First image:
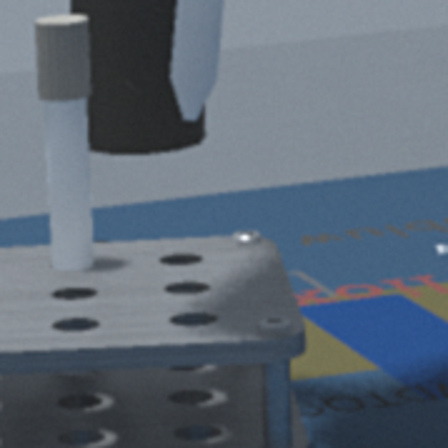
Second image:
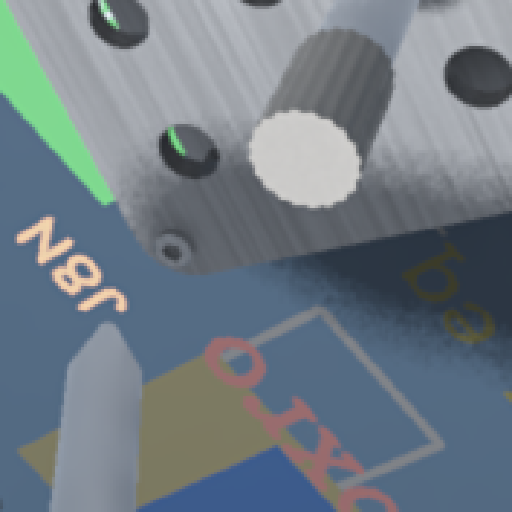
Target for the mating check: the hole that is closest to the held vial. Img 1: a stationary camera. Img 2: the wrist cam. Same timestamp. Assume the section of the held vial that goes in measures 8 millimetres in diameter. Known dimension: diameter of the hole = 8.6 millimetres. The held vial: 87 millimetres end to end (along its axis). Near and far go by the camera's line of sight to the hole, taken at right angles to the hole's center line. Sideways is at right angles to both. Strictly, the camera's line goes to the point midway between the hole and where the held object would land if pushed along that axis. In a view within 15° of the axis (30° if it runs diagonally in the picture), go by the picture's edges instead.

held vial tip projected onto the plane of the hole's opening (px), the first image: [197, 314]
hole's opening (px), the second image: [188, 151]
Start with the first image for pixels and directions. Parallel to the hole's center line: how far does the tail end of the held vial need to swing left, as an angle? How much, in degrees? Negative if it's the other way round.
7
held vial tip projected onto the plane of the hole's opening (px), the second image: [208, 152]
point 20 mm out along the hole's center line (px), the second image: [134, 243]
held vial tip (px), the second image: [108, 329]
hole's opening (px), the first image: [193, 319]
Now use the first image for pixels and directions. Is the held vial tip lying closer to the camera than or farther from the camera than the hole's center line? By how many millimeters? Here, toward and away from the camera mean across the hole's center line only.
farther, 2.8 mm
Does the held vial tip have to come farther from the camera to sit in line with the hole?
no
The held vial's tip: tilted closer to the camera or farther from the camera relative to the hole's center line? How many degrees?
closer, 17°
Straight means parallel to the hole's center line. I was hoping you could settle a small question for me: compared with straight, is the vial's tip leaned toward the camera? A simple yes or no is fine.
Yes
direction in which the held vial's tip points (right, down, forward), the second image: [0.00, -0.43, 0.90]
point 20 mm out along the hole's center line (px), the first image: [189, 209]
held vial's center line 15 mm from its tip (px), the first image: [197, 34]
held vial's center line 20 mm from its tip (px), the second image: [96, 470]
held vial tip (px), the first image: [190, 120]
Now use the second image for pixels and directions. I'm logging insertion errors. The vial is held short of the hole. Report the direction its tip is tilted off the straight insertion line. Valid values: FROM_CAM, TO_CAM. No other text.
FROM_CAM
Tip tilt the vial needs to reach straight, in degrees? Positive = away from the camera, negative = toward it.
-8°
